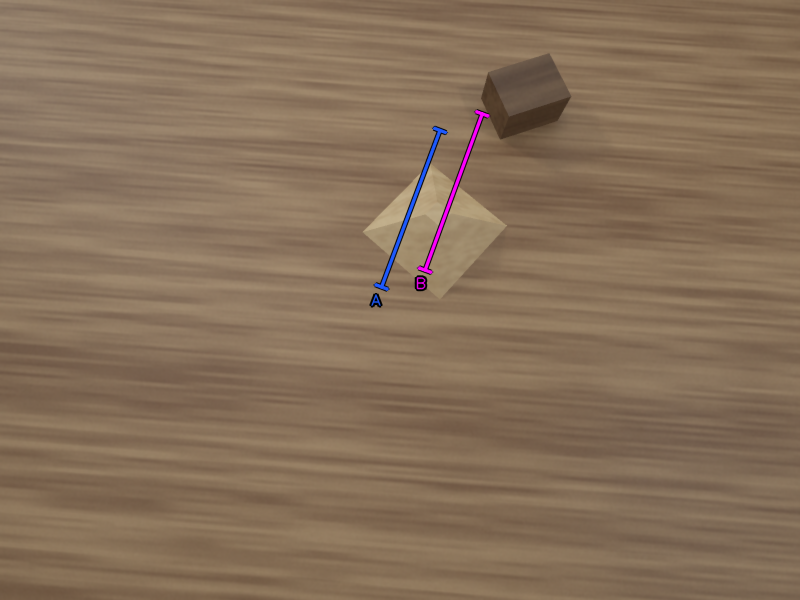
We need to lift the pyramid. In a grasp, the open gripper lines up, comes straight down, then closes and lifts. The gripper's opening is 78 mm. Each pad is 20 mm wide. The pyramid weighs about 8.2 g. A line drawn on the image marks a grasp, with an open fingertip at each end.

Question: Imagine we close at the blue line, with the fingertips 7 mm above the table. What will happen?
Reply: It slips out of the fingers as they lift.
